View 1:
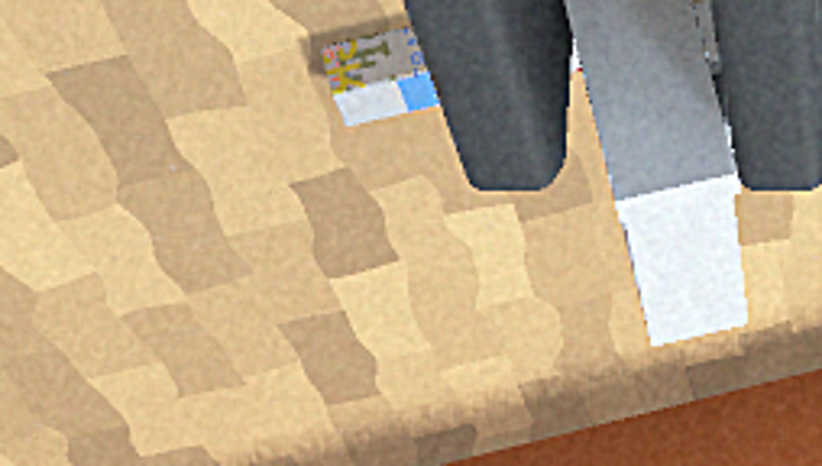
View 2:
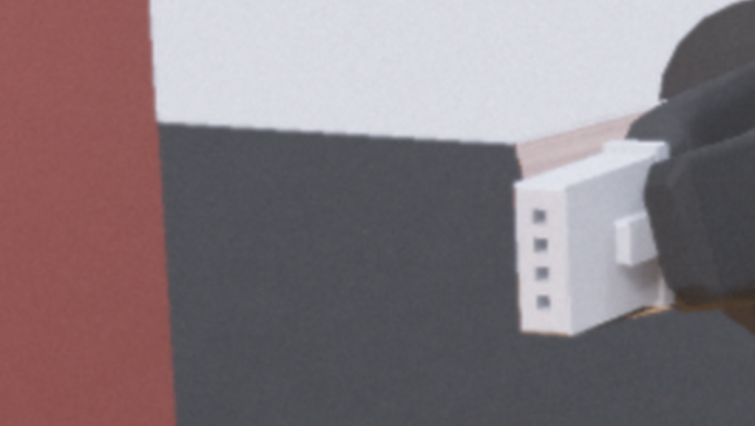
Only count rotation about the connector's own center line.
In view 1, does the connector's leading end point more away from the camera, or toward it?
Away
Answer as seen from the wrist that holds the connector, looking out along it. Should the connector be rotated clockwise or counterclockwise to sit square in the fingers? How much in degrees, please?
Clockwise, 15 degrees
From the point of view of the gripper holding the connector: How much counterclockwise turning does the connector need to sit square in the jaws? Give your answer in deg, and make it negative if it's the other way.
-15
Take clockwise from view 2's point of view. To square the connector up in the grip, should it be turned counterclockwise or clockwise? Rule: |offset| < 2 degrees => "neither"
Counterclockwise
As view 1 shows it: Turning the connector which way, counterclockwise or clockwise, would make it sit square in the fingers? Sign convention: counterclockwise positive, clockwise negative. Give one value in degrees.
-15
